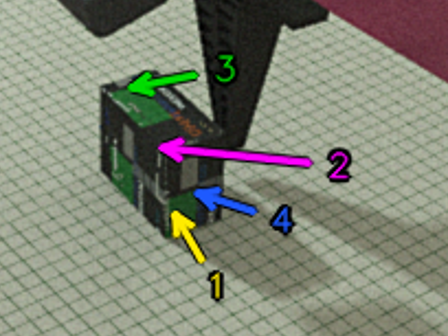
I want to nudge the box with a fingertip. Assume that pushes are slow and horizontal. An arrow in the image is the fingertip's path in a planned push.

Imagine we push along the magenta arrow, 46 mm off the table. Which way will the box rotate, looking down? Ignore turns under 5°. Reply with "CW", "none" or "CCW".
CW
